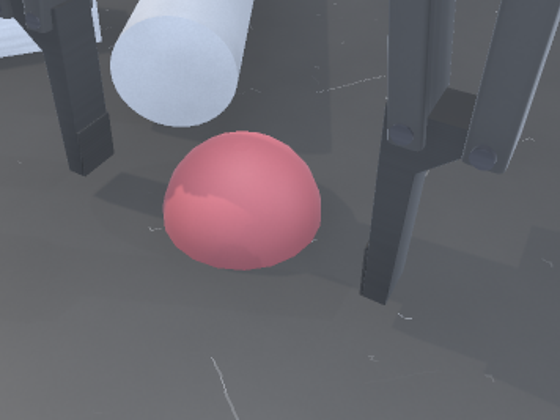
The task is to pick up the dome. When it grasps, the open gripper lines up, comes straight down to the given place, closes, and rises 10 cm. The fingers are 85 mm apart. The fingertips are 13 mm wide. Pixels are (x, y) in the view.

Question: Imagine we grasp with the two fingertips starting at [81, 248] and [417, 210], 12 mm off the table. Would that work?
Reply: No
